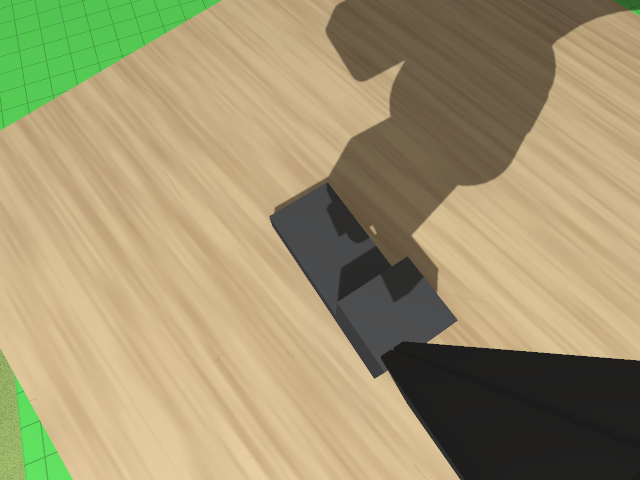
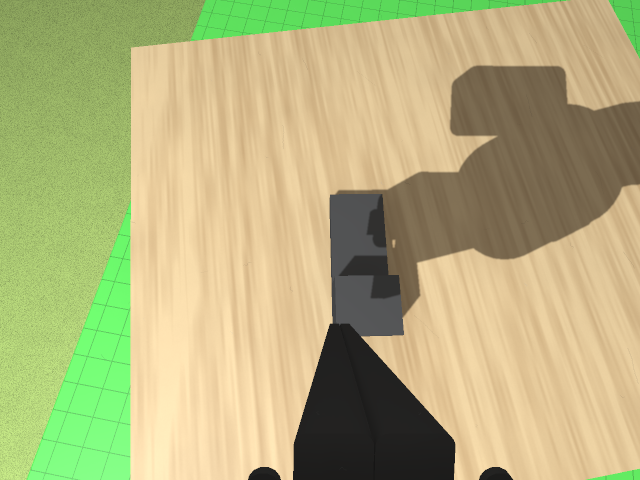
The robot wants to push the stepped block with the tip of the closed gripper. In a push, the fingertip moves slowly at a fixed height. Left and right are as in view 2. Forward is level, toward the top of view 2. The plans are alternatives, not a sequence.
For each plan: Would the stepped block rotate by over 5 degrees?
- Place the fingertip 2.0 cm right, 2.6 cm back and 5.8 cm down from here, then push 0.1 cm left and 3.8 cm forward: No
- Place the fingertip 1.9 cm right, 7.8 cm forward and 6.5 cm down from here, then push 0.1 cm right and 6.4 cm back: No
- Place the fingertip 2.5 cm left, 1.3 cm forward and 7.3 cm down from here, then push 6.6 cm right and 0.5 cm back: Yes
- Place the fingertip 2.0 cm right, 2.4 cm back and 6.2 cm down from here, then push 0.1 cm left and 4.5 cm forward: No
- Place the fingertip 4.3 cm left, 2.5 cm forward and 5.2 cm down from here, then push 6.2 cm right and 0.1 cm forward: Yes
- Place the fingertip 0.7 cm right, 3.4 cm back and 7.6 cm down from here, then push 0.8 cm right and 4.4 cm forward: No
